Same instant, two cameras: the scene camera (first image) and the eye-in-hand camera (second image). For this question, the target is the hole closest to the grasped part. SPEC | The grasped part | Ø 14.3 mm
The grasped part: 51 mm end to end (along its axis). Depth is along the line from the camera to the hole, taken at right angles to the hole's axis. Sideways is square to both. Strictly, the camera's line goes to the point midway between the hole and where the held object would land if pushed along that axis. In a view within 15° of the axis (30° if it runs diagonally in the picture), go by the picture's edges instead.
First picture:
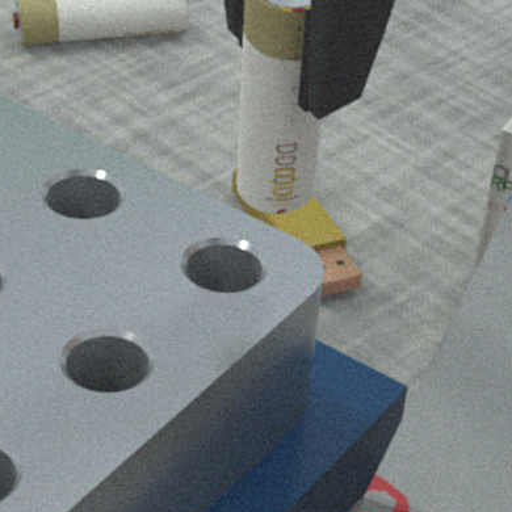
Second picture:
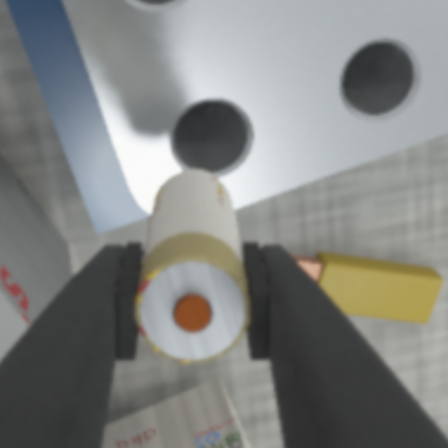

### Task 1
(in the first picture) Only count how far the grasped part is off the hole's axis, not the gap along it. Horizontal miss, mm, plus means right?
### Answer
8 mm
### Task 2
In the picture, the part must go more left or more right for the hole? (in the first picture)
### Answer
More left
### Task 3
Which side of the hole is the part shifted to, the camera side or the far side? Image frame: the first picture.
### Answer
The camera side, 3 mm.
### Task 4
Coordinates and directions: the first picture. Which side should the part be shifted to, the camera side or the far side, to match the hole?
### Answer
The far side, 3 mm.
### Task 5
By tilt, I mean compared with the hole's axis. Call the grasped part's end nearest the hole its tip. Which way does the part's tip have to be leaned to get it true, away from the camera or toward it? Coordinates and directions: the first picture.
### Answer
Toward
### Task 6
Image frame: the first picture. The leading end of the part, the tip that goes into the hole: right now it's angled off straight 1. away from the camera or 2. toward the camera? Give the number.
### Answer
1
